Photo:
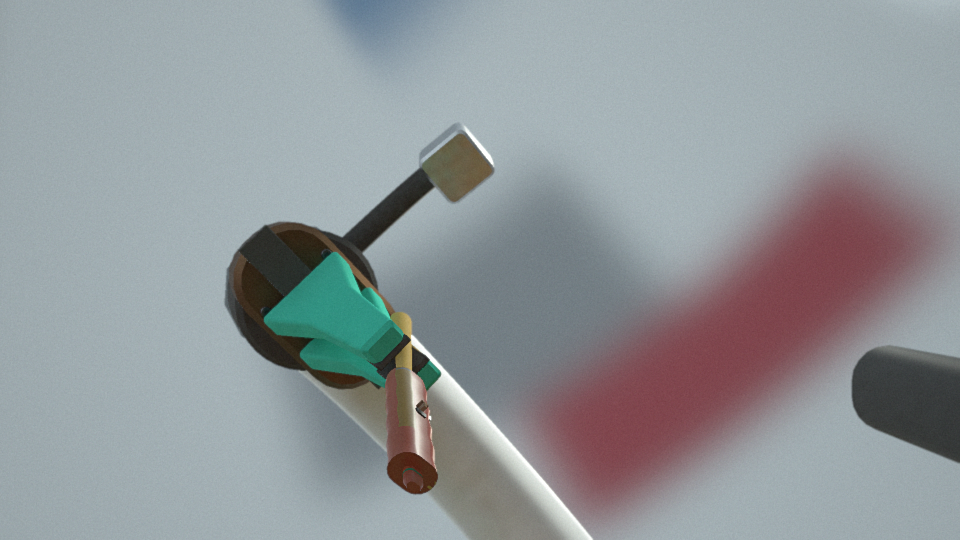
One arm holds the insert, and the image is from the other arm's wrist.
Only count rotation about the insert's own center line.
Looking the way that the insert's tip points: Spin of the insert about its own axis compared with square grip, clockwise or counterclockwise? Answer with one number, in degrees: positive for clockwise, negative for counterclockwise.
6
